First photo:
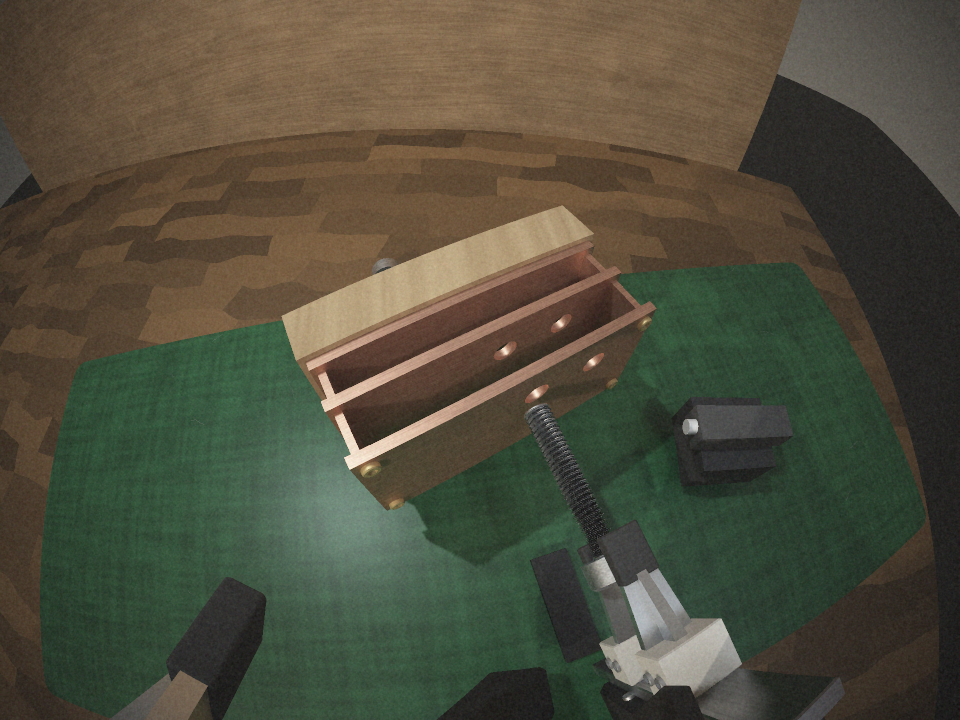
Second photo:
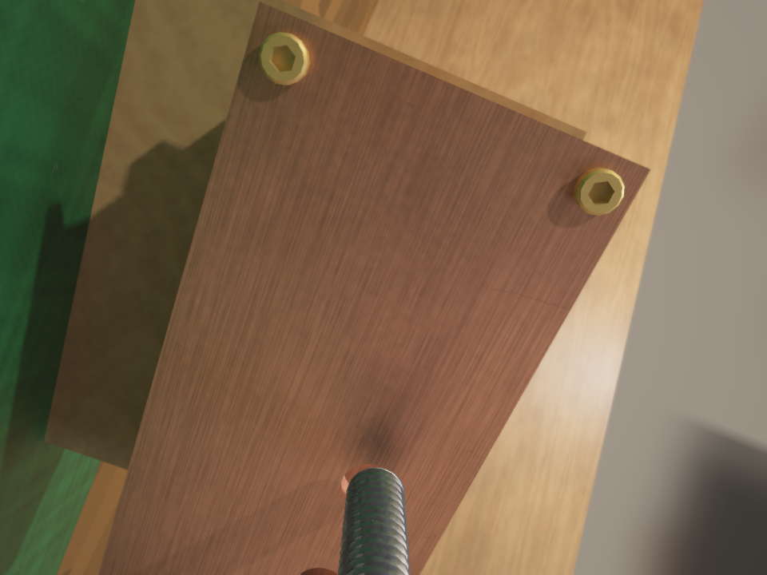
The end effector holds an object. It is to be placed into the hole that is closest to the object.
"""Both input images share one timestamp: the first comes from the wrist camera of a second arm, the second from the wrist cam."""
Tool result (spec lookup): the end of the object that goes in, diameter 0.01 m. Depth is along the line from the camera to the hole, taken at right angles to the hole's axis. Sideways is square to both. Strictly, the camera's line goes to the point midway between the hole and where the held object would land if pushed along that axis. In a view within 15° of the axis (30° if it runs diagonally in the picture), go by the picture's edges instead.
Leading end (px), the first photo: (535, 410)
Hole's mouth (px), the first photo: (536, 394)
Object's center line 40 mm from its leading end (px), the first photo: (586, 512)
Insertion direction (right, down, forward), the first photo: [-0.51, -0.73, 0.46]
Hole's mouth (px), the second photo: (369, 487)
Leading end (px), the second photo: (375, 491)
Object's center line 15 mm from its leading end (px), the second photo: (374, 551)
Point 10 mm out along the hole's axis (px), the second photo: (365, 529)
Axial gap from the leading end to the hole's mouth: 5 mm
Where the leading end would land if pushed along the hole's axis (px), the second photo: (377, 471)
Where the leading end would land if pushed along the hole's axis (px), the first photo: (527, 399)
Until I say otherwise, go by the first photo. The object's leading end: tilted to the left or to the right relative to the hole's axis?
Right
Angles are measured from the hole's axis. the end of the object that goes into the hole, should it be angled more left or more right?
left
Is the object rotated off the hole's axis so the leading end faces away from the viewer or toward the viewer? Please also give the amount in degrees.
Away, 3.1 deg
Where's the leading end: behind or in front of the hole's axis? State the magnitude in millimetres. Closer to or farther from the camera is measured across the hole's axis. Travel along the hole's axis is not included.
In front, 1 mm
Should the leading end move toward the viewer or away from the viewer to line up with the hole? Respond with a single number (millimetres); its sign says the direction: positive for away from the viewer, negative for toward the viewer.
+1
